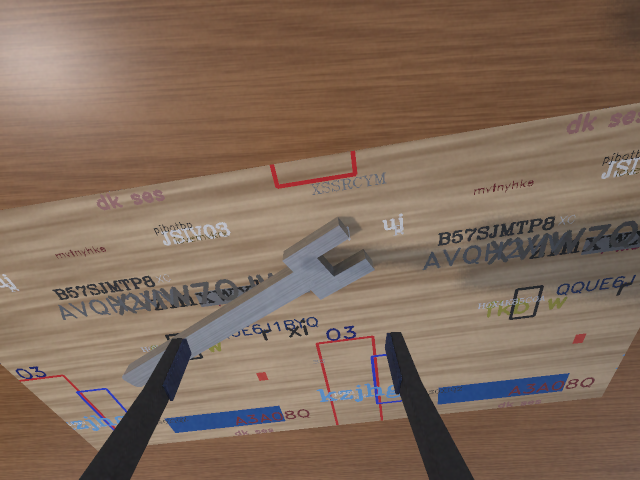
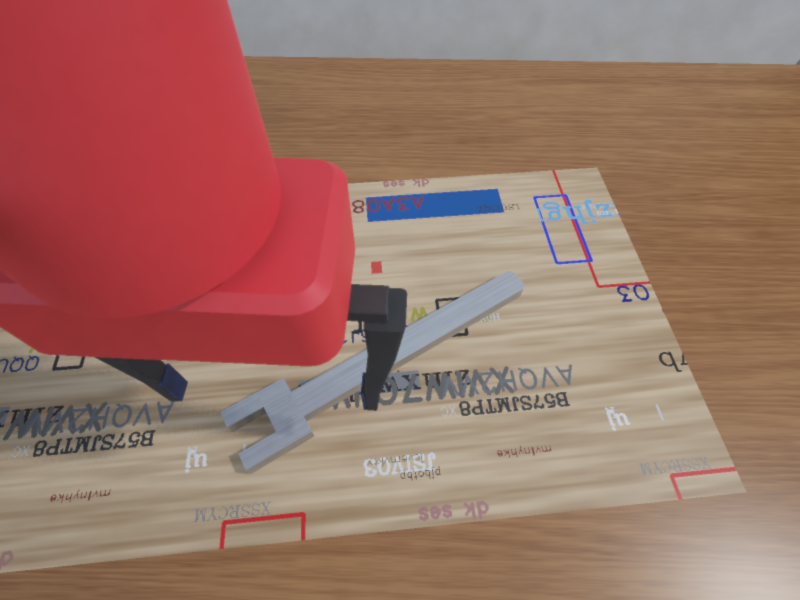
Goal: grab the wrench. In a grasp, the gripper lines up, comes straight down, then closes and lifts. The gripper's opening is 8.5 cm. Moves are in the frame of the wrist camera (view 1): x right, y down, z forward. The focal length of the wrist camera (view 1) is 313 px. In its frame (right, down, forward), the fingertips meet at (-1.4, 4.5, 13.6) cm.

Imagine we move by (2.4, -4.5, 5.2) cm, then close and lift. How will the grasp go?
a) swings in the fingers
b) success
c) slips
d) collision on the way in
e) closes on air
a

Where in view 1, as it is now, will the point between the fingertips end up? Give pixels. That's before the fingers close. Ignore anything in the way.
(335, 239)

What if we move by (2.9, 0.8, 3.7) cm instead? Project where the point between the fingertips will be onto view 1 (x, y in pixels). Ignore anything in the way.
(346, 335)

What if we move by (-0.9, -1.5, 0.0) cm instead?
(266, 308)

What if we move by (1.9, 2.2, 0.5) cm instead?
(330, 388)

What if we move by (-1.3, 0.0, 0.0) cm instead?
(258, 342)

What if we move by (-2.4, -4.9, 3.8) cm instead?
(250, 231)

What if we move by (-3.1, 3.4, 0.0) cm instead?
(215, 421)

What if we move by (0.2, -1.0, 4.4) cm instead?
(298, 300)
